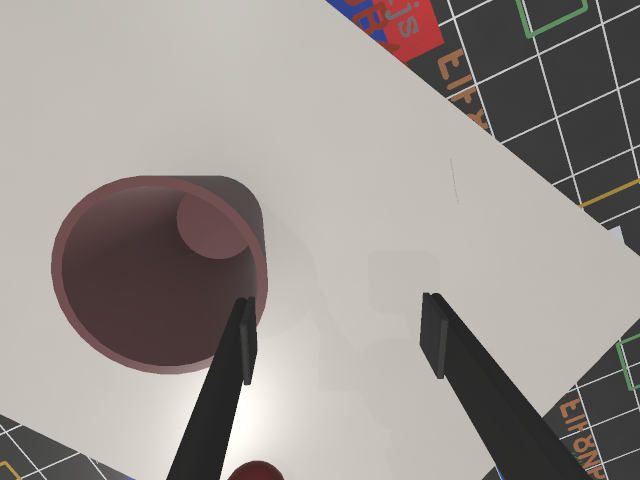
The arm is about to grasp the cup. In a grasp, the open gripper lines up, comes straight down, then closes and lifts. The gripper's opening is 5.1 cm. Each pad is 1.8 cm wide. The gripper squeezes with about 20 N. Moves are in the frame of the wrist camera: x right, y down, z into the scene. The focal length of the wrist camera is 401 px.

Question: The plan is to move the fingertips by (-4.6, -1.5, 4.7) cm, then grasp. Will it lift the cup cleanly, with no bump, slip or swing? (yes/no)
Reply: yes

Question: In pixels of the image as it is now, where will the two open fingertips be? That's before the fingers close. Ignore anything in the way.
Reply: (165, 264) and (286, 262)

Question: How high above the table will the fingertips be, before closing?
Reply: 6.5 cm

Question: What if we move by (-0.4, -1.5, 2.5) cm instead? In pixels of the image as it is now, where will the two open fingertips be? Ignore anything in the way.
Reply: (256, 270) and (393, 267)

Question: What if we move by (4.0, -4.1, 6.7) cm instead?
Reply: (362, 206) and (468, 204)
